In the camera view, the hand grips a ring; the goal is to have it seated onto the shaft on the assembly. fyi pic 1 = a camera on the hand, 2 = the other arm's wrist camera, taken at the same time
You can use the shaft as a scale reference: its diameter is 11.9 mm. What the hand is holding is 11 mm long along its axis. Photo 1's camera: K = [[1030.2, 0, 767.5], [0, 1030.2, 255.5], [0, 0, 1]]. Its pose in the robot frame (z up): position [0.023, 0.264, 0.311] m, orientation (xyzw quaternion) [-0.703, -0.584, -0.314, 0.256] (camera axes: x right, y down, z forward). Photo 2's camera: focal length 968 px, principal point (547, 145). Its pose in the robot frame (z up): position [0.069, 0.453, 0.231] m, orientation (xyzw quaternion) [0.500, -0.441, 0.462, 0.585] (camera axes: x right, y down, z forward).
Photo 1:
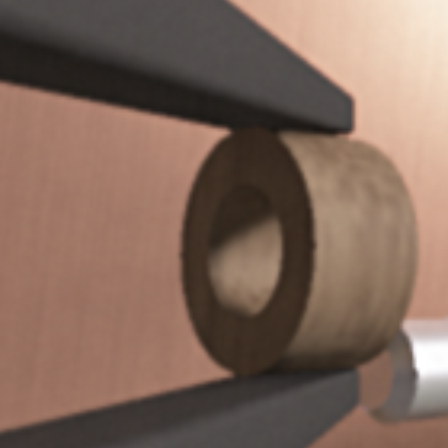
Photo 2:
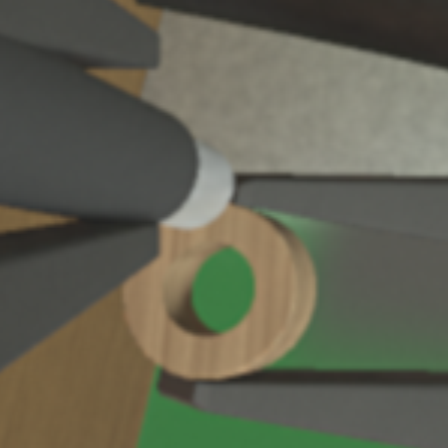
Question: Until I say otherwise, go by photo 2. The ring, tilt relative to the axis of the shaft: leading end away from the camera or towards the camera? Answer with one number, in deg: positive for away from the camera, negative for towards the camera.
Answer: 0
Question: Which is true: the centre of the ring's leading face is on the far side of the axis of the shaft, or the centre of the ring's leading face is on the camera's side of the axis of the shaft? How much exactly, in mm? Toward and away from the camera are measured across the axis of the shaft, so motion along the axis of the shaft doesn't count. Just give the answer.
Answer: 3.4 mm to the camera's side
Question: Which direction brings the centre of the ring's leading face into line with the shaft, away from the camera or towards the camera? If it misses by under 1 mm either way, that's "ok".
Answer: Away
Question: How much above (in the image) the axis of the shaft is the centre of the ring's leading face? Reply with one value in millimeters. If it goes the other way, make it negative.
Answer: -13.4
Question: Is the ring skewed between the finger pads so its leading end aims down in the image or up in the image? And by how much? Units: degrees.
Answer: 2° up
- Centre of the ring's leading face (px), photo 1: (348, 253)
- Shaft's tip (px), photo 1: (371, 373)
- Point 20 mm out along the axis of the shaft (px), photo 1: (190, 387)
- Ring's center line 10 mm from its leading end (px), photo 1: (258, 250)
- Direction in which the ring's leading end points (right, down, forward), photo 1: [0.56, 0.02, 0.83]
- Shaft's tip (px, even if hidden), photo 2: (194, 186)
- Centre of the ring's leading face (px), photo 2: (208, 289)
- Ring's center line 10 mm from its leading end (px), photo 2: (231, 290)
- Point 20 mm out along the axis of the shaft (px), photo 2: (240, 201)
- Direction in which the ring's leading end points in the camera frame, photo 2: [0.00, -0.16, -0.99]
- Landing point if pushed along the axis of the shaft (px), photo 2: (195, 288)
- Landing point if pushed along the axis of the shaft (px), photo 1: (391, 254)
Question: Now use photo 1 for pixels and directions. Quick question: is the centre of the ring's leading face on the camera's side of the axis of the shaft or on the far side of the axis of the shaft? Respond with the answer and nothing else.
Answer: Camera's side
